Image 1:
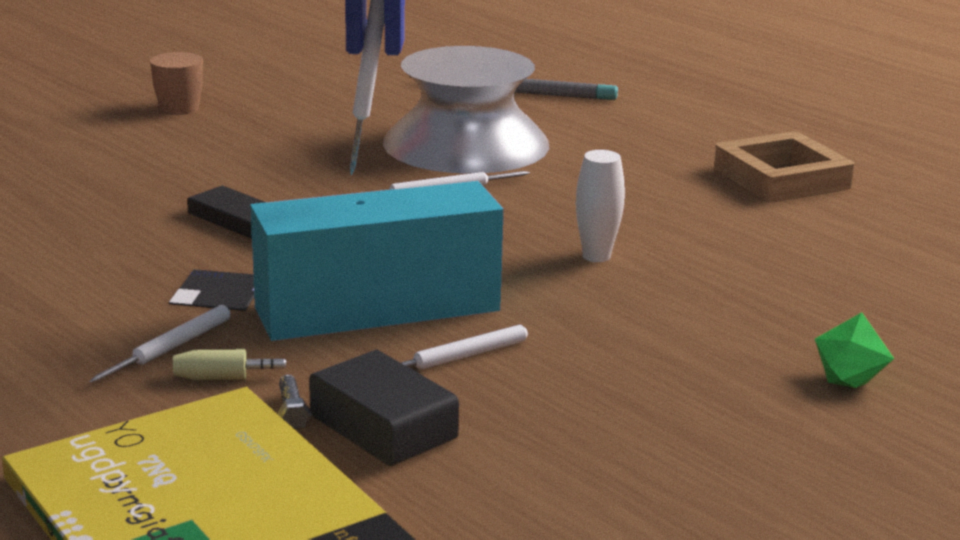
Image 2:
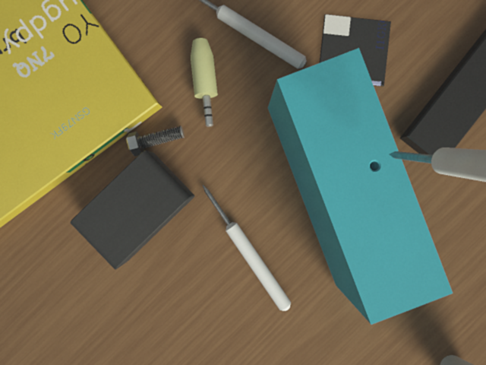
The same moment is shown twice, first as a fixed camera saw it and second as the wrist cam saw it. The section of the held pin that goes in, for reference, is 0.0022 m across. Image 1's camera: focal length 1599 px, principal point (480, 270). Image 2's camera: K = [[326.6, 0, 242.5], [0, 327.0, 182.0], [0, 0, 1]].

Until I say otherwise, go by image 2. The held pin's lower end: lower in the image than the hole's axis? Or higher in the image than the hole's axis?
Higher
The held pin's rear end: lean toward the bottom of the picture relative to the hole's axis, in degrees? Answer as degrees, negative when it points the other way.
9.5
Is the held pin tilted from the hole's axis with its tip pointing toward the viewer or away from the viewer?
Toward
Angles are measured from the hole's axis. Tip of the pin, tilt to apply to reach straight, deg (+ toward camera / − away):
-4.7°
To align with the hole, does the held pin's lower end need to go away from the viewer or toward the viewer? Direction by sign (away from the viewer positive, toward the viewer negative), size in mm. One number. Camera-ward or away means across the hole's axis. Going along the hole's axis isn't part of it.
-0.6
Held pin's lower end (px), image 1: (351, 174)
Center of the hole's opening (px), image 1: (359, 202)
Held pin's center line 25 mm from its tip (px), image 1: (361, 109)
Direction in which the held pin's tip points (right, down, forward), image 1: [-0.18, 0.93, 0.32]
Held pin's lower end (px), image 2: (389, 154)
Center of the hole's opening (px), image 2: (374, 165)
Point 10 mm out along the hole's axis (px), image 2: (388, 164)
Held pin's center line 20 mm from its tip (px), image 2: (434, 159)
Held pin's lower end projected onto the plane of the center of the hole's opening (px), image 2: (375, 156)
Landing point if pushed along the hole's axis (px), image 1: (351, 202)
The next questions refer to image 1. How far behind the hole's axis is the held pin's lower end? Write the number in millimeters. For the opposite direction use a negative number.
0.4
